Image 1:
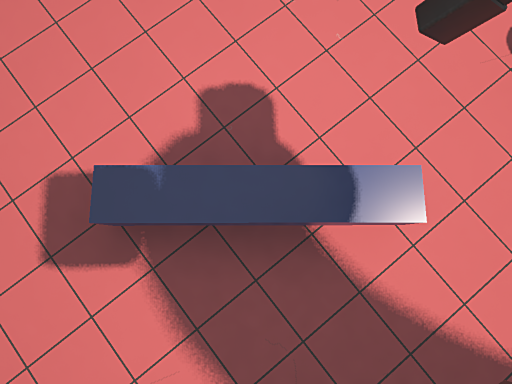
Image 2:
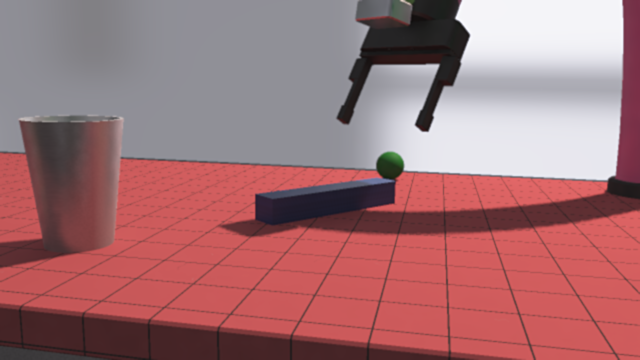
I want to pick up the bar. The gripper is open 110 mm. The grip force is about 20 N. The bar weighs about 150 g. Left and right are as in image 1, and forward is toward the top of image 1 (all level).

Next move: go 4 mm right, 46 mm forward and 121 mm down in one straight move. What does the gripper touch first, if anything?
The table
